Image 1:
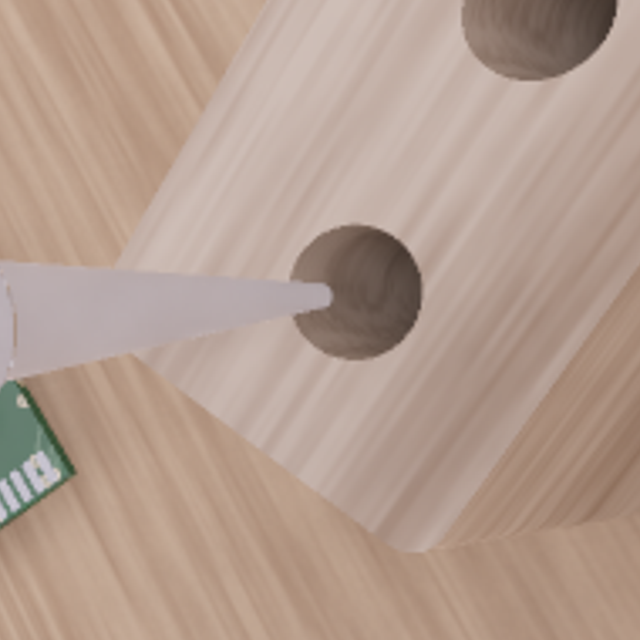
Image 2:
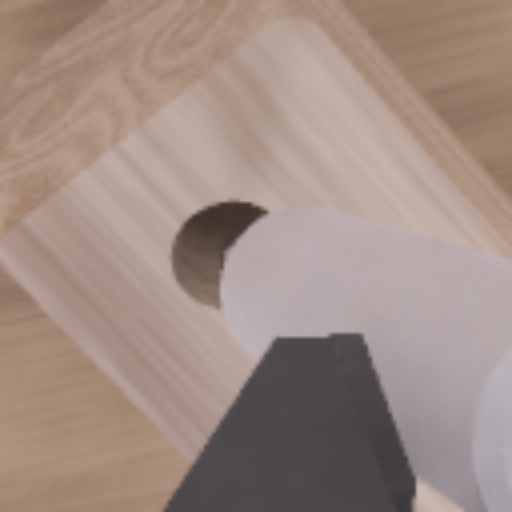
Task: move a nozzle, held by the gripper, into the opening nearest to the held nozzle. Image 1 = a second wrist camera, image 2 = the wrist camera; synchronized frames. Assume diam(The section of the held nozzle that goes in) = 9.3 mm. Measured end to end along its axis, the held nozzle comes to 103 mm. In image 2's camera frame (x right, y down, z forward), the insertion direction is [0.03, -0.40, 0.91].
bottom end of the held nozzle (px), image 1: [322, 295]
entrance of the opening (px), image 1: [353, 292]
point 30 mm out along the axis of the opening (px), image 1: [128, 293]
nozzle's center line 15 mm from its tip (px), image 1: [159, 308]
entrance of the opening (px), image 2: [231, 256]
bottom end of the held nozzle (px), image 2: [235, 255]
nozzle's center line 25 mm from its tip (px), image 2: [288, 281]
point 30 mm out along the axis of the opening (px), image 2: [275, 417]
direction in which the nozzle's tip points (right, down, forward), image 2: [0.00, -0.07, 1.00]
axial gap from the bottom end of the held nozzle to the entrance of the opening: 2.5 mm
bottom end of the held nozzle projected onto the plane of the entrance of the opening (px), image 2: [232, 244]
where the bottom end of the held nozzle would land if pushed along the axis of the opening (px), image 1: [339, 295]

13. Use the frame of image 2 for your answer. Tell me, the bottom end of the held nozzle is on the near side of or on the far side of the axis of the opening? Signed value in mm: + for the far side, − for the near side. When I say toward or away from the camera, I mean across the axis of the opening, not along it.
-1.1

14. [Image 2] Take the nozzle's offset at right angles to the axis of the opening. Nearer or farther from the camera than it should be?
nearer

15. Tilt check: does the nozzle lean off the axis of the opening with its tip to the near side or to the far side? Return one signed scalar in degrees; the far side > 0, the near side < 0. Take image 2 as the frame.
19

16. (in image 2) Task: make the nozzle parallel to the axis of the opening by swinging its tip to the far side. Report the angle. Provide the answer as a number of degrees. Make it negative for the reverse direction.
-19
